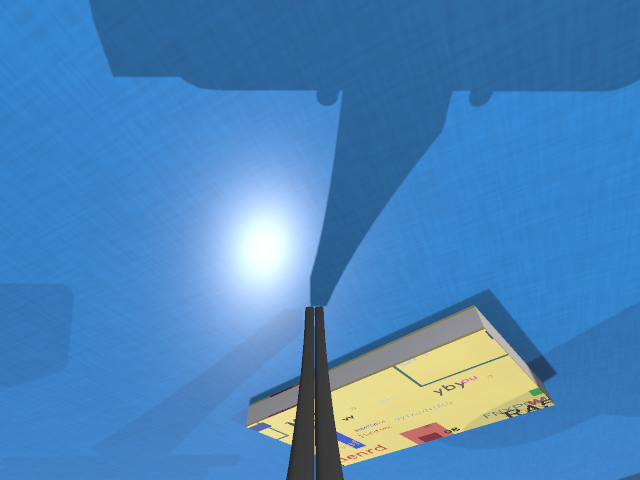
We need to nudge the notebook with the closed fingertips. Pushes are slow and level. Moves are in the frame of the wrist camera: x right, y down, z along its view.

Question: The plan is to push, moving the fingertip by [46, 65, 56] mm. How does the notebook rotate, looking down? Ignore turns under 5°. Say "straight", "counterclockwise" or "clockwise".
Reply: straight

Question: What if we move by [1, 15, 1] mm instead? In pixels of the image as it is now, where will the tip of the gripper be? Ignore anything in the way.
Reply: [318, 356]
